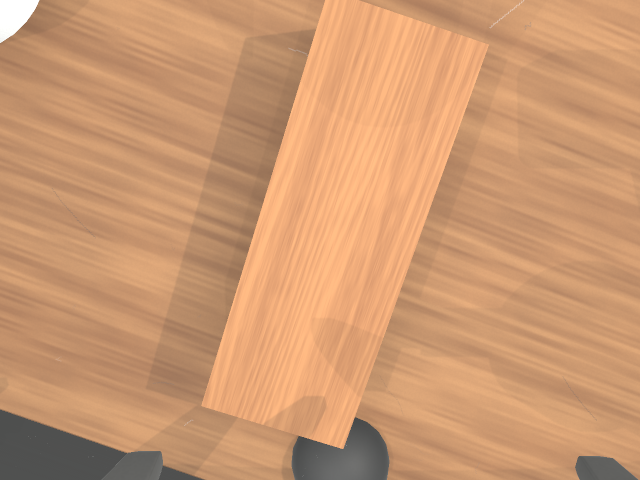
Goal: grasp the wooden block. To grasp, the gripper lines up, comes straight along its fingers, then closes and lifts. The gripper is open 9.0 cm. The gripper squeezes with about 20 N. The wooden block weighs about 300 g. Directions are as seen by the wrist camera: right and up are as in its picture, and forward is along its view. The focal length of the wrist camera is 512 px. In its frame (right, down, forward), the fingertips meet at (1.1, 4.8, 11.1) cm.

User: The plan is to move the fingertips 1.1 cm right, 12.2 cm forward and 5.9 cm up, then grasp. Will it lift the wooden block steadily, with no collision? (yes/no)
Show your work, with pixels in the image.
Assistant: Open fingertips: (268, 213) and (466, 215)
Their height above the table: 0.8 cm
Way in: a finger hits the wooden block at (244, 263).
Answer: no

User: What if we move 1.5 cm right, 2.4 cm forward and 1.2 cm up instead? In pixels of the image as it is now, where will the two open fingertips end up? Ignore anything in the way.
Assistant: (248, 372) and (588, 375)

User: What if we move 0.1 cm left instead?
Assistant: (156, 457) and (570, 462)

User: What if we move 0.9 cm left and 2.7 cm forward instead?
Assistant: (159, 415) and (493, 419)
